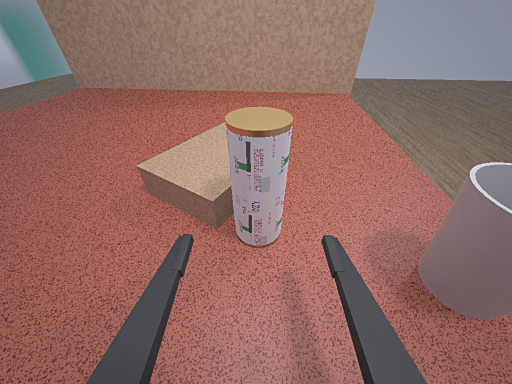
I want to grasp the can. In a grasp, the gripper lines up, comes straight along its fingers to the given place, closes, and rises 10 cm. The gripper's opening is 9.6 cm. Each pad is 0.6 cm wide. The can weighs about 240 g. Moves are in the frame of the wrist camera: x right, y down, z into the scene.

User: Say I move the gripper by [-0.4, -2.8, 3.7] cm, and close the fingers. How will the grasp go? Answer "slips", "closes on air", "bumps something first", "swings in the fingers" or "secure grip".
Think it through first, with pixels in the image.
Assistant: Open fingertips: [200, 198] and [304, 198]
Their height above the table: 6.5 cm
Way in: clear.
The fingers overlap it by 0.8 cm from their tips.
They meet a corner or a slope.
That's too steep for friction to hold.
Answer: slips
